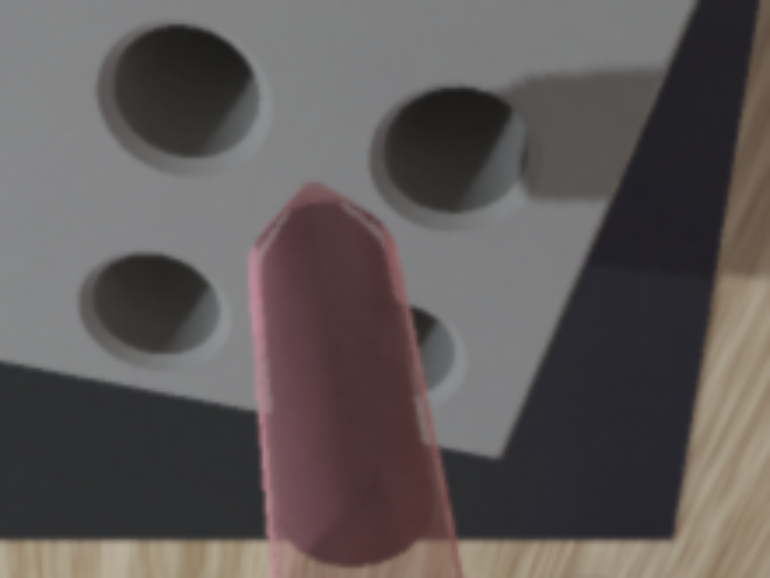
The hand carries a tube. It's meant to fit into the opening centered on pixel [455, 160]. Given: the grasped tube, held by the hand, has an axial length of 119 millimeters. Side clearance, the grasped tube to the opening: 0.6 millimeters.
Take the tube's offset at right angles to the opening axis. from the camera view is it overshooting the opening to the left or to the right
to the left

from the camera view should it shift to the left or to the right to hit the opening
to the right

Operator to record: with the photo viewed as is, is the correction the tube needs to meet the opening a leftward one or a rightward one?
Rightward

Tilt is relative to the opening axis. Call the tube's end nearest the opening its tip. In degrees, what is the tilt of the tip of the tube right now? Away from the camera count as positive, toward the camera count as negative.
+6°

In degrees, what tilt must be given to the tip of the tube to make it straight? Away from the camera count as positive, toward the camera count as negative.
-6°

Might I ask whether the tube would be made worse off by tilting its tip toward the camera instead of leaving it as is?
No

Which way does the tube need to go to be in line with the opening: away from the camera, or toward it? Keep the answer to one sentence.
It needs to go away from the camera.

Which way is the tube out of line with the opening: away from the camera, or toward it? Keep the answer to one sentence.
It is out of line toward the camera.

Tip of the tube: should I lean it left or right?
Right.

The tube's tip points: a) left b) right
a

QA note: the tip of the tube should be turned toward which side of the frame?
Right
